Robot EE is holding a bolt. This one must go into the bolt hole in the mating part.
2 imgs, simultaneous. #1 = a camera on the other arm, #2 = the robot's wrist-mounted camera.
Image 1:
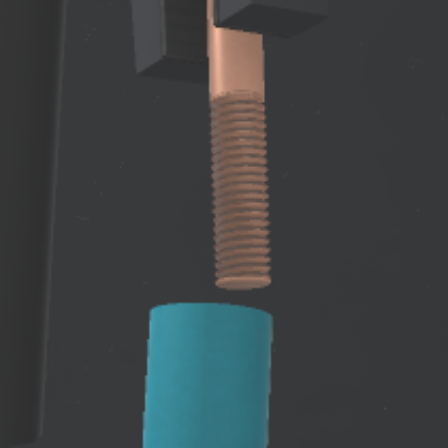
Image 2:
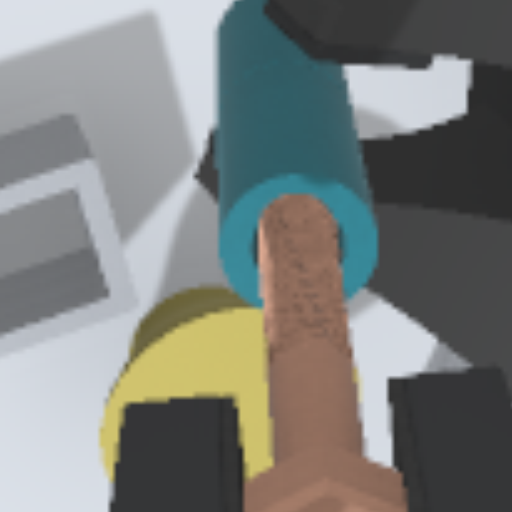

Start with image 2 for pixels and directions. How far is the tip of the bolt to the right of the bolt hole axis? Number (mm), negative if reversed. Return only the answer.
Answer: 0.0
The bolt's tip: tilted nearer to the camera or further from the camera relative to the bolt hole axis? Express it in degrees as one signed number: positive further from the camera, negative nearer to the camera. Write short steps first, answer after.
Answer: If it were straight, the bolt would be seen about 26° from end-on
It's seen about 31° from end-on
Its rear end leans 31 - 26 = 5° further from the camera, so its tip points nearer to the camera
Answer: -5
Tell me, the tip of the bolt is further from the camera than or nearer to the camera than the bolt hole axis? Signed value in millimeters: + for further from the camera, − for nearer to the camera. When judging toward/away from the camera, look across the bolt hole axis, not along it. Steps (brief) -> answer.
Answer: Image 2: tip at (296, 225), bolt hole at (298, 247)
Image 1: tip at (243, 284), bolt hole at (211, 315)
Let g be the gap along the axis, d the offset away from image 2's camera, and s the offset to the right in image 2
s ≈ 0.0 mm
In image 2 it looks -1.7 mm out along the axis: 0.44 g + 0.9 d = -1.7
In image 1 it looks 3.3 mm out along the axis: 0.98 g + 0.1 d + 0.16 s = 3.3
Solving: g = 3.7 mm, d = -3.7 mm
Answer: -3.7
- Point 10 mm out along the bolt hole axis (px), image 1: (215, 220)
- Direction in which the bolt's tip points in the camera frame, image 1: [0.02, 0.99, -0.14]
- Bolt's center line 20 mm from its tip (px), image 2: (311, 379)
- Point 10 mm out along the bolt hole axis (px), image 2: (305, 307)
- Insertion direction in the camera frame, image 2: [0.00, -0.39, 0.92]
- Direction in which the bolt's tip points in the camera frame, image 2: [-0.01, -0.47, 0.88]
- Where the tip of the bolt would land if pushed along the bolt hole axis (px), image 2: (294, 204)
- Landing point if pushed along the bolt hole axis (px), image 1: (241, 320)
